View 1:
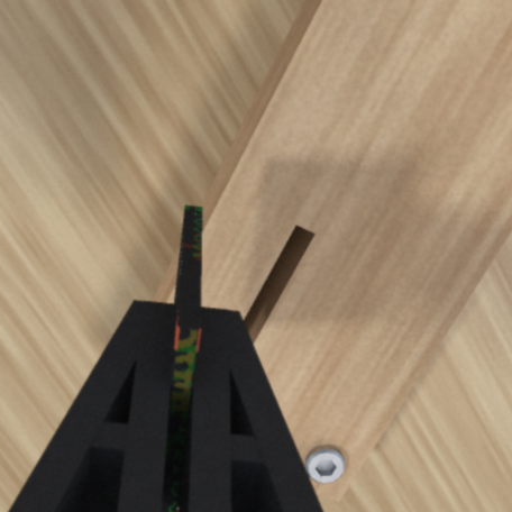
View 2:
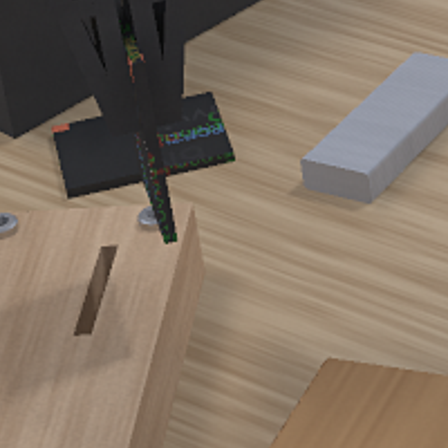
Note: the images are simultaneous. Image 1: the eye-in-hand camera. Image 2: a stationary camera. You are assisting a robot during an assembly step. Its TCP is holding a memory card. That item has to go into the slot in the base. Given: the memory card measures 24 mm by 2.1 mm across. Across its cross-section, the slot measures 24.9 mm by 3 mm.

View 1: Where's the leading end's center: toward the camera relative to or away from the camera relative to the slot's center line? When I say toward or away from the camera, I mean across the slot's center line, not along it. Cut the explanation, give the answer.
toward
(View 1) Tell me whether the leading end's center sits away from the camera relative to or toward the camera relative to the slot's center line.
toward
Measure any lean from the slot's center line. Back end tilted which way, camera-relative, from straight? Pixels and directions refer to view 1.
Away from the camera.
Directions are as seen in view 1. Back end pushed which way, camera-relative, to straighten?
Toward the camera.
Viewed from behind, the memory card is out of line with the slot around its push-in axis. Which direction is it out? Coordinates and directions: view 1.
Counterclockwise
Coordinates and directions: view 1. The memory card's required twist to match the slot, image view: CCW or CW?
CW
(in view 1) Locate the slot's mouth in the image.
(264, 304)
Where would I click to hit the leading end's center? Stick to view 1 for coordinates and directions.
(182, 297)
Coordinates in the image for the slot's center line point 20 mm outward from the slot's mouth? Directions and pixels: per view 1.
(273, 368)
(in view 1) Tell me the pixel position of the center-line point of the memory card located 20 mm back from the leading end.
(178, 378)
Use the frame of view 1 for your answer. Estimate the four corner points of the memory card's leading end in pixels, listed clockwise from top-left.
(184, 204), (202, 206), (181, 383), (164, 382)
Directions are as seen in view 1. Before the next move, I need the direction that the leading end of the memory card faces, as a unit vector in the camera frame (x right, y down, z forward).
[-0.02, -0.42, 0.91]
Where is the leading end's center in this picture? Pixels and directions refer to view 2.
(158, 206)
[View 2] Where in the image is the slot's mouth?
(96, 289)
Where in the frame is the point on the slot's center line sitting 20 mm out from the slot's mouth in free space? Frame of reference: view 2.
(75, 187)
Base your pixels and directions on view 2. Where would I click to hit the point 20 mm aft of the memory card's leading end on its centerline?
(137, 96)
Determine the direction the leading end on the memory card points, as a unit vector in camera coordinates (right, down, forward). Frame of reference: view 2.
[0.12, 0.90, 0.42]
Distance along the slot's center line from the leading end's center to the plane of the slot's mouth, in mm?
17 mm
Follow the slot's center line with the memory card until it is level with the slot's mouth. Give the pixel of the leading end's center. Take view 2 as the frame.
(174, 294)
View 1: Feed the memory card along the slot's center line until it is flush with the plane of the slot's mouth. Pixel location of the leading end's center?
(185, 250)
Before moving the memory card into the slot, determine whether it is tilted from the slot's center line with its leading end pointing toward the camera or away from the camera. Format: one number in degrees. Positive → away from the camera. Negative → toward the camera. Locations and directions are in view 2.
-2
